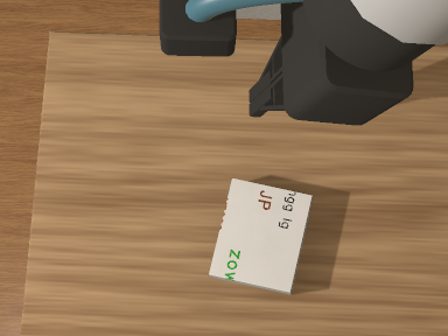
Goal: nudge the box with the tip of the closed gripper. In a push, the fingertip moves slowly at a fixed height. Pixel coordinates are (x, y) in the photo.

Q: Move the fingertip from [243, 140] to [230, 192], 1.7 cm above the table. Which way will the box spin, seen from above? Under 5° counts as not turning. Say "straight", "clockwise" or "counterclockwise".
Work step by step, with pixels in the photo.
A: In the photo, it goes mostly down.
The center of mass is at [261, 236].
The push's line passes left of the center of mass.
Pushing down, left of the center of mass, turns it counterclockwise.
Answer: counterclockwise
